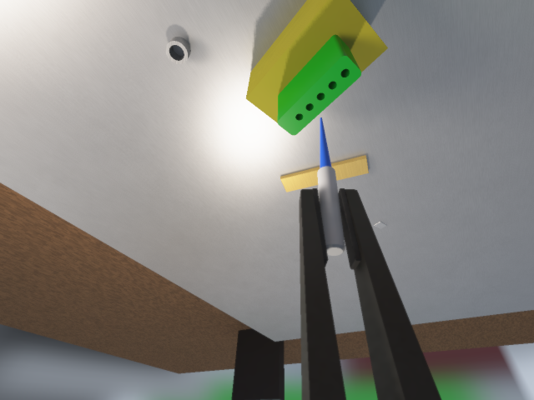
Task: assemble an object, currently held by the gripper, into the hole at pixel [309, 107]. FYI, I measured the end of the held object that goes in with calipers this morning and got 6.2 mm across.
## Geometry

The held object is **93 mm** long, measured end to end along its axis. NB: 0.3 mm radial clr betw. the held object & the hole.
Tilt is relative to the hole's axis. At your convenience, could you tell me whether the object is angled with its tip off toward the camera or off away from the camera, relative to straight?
Toward
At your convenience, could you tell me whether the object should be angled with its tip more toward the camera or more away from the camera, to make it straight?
Away
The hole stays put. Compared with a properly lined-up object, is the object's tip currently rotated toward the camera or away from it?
The tip is rotated 3° toward the camera.
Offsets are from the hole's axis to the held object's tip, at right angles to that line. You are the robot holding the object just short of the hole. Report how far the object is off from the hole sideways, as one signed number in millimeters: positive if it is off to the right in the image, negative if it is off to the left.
+6.6 mm
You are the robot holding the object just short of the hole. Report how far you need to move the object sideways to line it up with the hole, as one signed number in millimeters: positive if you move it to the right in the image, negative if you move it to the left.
-6.6 mm
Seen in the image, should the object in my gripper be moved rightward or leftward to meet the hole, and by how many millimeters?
Leftward, 6.6 mm
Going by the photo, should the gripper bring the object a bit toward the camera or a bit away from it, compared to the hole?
A bit away from the camera, 23.8 mm.
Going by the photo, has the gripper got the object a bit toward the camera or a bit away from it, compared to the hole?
A bit toward the camera, 23.8 mm.
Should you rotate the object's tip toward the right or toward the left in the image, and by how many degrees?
Toward the left, 3°
